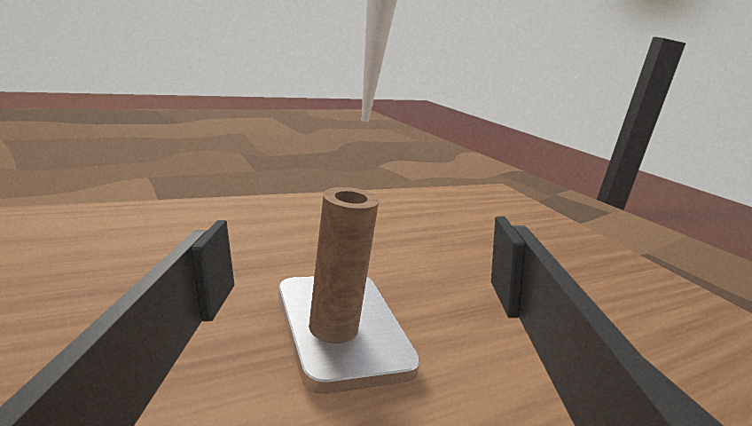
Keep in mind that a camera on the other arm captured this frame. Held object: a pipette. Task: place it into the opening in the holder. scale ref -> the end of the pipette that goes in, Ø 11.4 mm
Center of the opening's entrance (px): (351, 197)
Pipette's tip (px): (364, 121)
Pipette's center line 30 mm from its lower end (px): (378, 21)
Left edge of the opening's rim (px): (334, 194)
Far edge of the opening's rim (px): (352, 191)
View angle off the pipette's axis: 78°
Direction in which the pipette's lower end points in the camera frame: [-0.14, 0.91, 0.38]
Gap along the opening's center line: 29.4 mm
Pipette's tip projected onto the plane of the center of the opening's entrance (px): (353, 205)

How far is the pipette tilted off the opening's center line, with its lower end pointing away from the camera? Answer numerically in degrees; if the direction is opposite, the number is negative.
0

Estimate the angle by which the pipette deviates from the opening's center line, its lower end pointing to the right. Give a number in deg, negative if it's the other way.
0

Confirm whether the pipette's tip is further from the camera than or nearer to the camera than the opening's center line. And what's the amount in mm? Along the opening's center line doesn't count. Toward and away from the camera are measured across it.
Nearer, 7.4 mm

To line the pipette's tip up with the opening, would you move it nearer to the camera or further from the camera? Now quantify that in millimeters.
Further, 7.4 mm
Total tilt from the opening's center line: 0°
